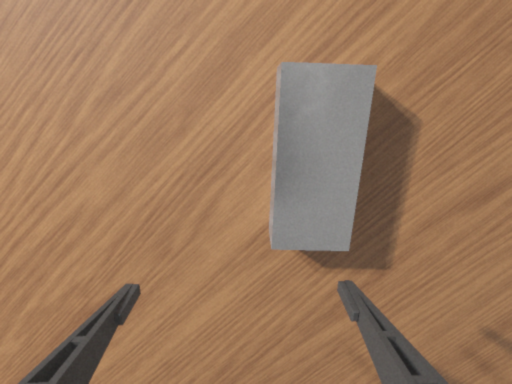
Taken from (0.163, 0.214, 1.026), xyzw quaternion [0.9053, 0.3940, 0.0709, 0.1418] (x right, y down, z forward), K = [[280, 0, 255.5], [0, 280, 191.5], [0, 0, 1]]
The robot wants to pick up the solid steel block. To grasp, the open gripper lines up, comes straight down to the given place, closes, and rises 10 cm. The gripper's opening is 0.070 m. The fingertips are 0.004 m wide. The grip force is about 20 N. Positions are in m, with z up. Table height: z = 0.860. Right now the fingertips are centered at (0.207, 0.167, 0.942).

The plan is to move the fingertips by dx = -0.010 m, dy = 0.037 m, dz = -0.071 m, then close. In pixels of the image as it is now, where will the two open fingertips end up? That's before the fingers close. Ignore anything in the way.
(217, 159) and (341, 158)

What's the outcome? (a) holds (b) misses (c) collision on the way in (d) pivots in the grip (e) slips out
c

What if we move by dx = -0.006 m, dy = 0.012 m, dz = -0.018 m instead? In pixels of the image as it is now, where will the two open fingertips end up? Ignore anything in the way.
(164, 234) and (338, 232)

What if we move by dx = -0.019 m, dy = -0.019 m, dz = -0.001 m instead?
(62, 285) and (260, 282)

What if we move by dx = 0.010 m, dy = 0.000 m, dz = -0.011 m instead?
(170, 286) and (344, 283)

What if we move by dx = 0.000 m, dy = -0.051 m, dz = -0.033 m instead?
(99, 305) and (238, 303)
